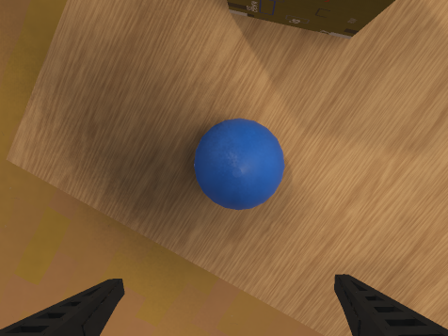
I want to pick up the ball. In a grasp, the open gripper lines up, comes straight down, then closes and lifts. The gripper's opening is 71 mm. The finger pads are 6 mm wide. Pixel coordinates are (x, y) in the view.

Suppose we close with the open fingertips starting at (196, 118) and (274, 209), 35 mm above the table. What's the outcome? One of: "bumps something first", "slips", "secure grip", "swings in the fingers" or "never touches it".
secure grip
